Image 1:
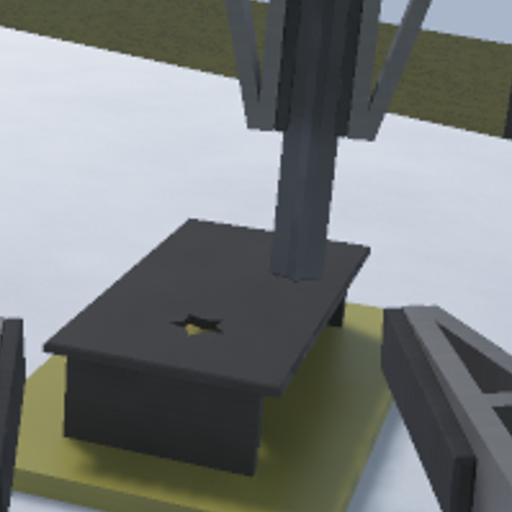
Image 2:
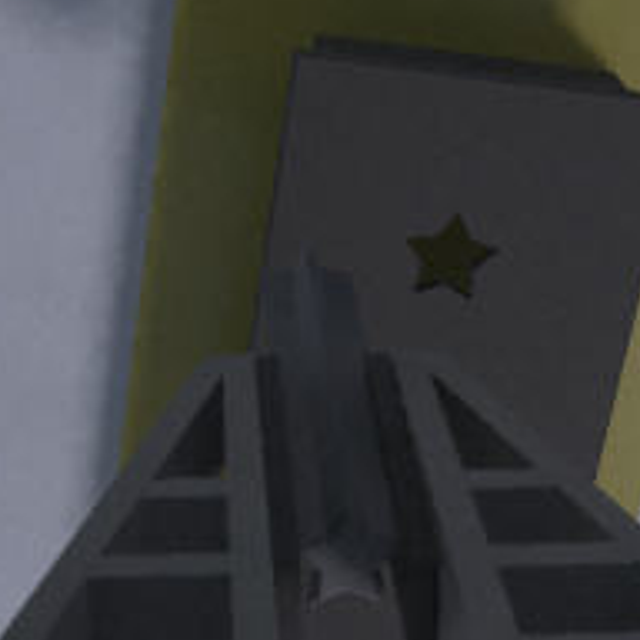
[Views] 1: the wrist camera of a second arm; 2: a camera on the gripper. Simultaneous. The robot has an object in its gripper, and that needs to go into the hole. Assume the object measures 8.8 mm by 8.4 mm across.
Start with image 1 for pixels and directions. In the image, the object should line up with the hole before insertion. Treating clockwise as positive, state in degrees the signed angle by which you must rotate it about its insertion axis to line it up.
+9°
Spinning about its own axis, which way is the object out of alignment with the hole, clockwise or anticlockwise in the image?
It's out anticlockwise.
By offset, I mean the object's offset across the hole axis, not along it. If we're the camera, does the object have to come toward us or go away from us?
away from us
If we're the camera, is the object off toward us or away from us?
toward us
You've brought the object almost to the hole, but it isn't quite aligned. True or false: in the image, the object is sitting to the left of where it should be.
False
